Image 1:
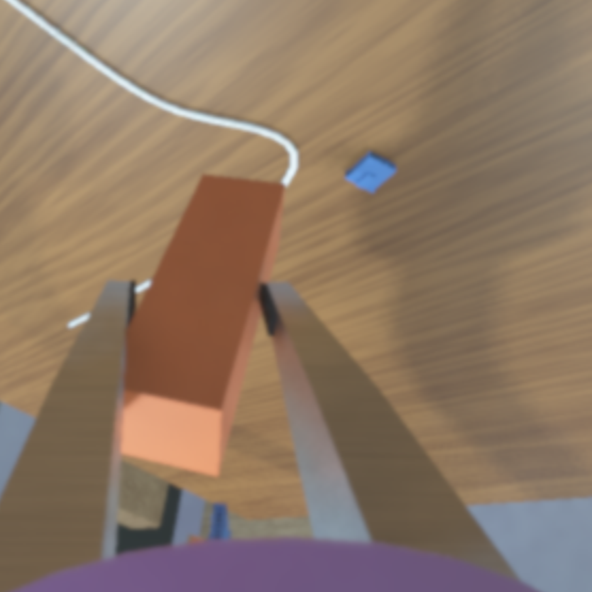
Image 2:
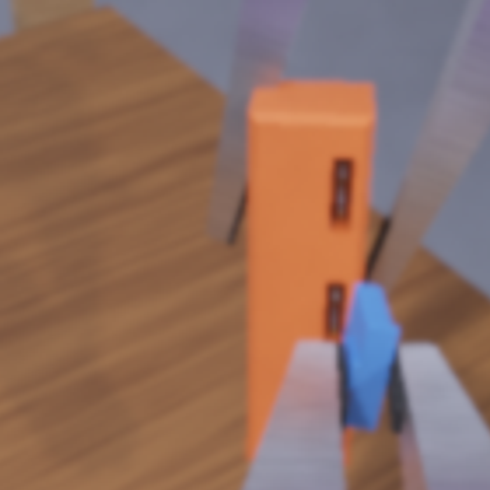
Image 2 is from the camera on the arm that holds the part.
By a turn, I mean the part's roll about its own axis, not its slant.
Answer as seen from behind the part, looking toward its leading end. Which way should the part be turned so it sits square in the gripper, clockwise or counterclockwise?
counterclockwise

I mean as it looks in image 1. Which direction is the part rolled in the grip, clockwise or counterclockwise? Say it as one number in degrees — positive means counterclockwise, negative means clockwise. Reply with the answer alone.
8

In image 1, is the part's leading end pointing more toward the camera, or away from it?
toward

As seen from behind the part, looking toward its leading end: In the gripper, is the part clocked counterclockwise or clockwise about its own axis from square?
clockwise
